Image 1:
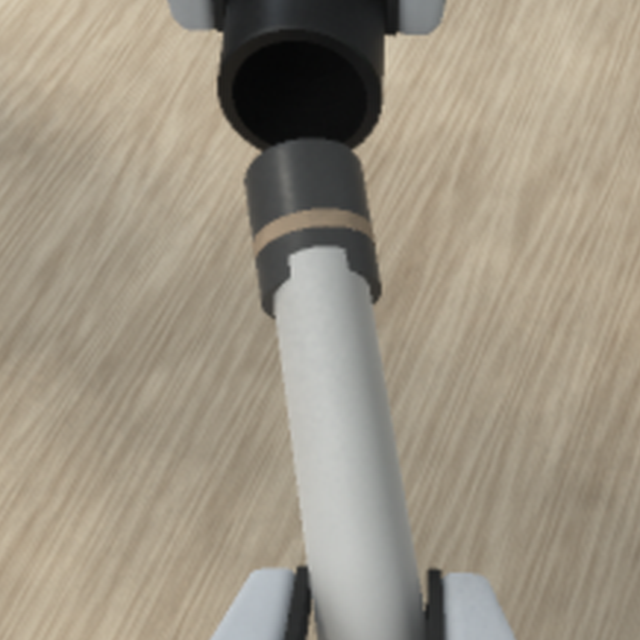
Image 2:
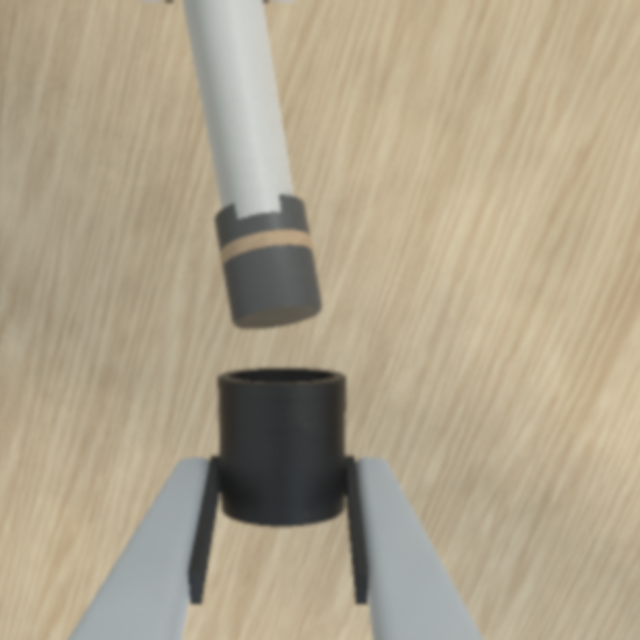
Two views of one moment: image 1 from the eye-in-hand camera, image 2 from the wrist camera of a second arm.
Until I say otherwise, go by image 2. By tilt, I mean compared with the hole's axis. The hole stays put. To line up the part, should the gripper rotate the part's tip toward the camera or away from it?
Rotate the tip 16° away from the camera.
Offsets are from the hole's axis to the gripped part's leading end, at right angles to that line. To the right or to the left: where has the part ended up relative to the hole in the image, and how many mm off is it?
To the left, 0.7 mm
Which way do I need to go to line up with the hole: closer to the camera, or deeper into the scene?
Closer to the camera.
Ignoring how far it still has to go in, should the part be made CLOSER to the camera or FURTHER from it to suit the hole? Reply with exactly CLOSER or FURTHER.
CLOSER
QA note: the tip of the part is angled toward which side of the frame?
Right
